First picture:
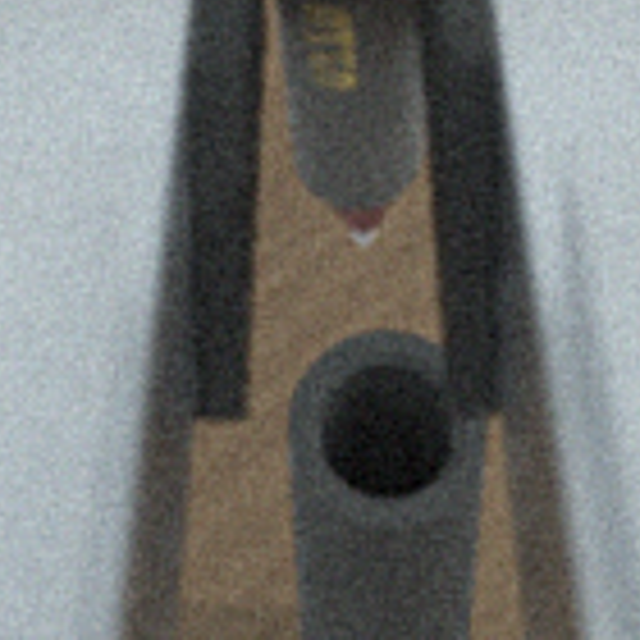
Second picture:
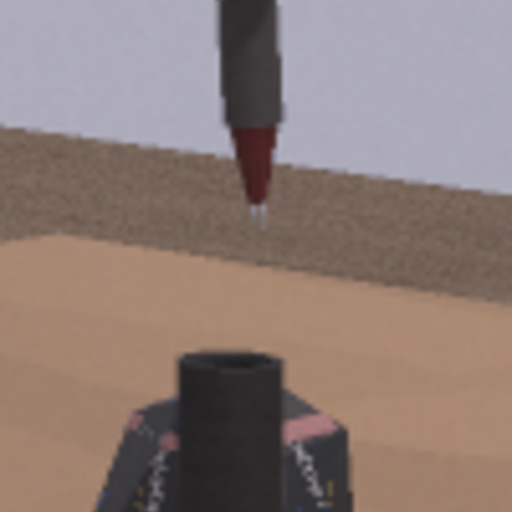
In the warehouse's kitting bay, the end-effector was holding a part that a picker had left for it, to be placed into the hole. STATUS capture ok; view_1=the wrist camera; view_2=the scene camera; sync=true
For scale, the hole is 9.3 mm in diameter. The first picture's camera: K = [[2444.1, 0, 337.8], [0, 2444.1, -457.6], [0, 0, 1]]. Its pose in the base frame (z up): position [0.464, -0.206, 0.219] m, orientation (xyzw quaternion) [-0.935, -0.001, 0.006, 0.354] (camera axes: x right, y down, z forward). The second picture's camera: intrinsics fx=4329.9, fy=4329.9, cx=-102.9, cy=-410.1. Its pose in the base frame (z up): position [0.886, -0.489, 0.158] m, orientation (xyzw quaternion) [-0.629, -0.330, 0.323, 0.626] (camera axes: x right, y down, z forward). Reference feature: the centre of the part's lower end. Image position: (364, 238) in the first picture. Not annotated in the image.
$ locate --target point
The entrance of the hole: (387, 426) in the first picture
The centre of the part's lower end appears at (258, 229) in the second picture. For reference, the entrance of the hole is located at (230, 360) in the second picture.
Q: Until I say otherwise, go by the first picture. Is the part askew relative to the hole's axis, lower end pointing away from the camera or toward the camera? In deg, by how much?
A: away, 3°

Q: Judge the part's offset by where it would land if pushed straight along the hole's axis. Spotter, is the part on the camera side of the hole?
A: No
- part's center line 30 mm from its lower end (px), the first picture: (348, 20)
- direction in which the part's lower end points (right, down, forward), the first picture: [0.04, 0.62, 0.79]
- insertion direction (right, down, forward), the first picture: [0.01, 0.66, 0.75]
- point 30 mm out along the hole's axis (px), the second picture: (231, 122)
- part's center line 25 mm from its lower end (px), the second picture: (248, 33)
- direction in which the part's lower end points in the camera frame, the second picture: [0.05, 1.00, 0.02]
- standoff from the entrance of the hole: 15.8 mm
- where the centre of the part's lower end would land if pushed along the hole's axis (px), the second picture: (258, 353)
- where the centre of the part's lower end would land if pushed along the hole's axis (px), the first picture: (364, 342)
